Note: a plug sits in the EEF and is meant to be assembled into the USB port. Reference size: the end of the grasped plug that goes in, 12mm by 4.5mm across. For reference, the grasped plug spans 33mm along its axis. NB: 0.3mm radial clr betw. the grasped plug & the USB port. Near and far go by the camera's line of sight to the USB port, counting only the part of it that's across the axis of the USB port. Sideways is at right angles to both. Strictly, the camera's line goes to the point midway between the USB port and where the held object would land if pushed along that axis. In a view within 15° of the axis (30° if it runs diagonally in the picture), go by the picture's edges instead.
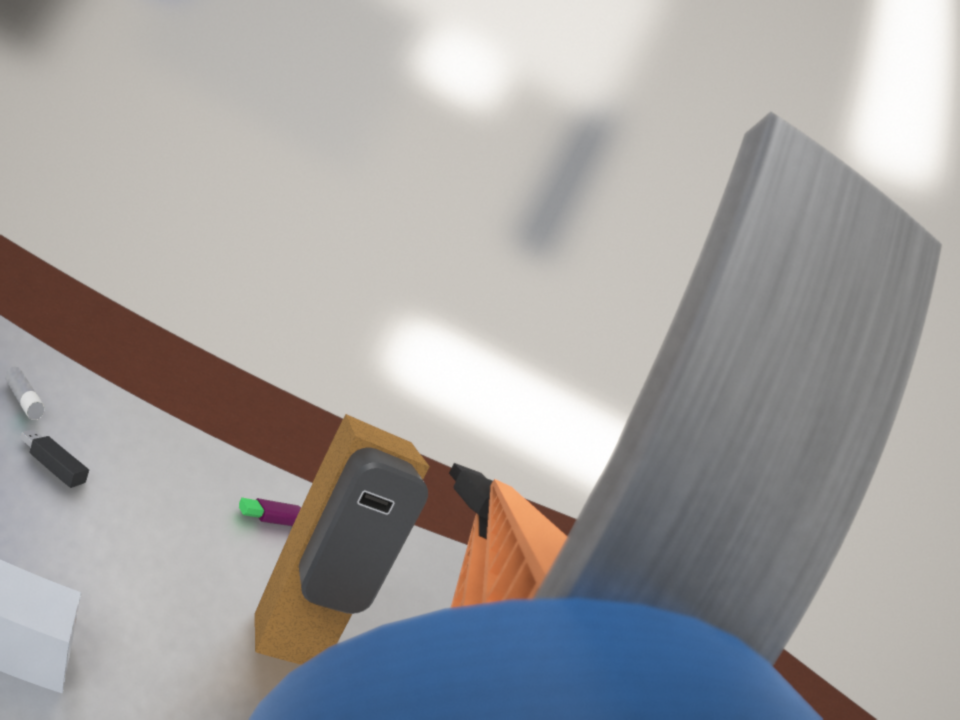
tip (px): (465, 473)
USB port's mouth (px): (376, 502)
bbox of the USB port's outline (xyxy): [358, 491, 393, 513]
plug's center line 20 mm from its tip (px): (486, 495)
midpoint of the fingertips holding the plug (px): (493, 501)
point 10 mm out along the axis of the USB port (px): (381, 514)
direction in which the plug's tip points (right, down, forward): [-0.36, -0.18, 0.91]

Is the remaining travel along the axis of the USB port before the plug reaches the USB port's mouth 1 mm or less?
no
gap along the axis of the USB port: 17.1 mm
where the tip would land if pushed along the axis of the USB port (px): (450, 456)

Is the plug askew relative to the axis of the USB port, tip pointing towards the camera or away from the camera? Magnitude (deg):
0 degrees
